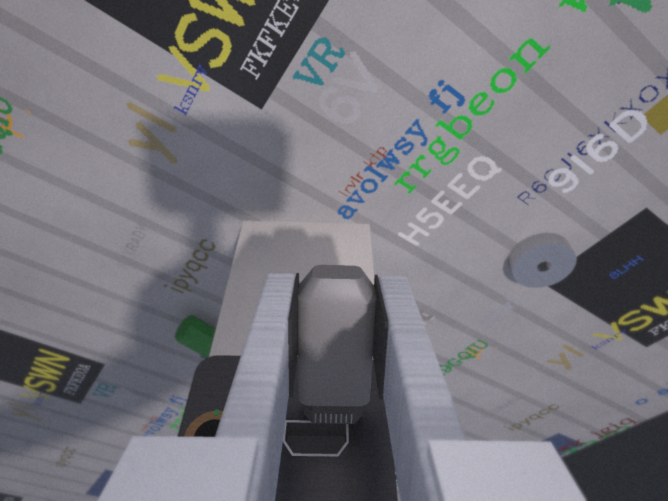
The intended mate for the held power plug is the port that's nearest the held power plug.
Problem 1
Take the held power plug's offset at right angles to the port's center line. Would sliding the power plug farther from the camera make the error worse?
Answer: Yes

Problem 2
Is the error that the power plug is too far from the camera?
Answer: Yes

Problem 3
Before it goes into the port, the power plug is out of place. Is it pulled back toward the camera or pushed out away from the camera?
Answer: Pushed out

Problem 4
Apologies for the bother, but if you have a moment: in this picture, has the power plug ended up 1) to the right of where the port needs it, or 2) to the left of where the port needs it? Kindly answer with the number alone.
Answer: 1

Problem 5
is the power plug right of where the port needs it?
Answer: yes

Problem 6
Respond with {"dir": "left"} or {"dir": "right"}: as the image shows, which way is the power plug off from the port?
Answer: {"dir": "right"}

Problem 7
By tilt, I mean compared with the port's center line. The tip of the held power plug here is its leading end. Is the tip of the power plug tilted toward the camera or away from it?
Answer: toward

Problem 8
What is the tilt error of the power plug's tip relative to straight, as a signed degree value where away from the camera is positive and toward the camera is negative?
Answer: -20°

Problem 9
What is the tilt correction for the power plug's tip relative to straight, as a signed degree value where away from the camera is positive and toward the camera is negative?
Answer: +20°
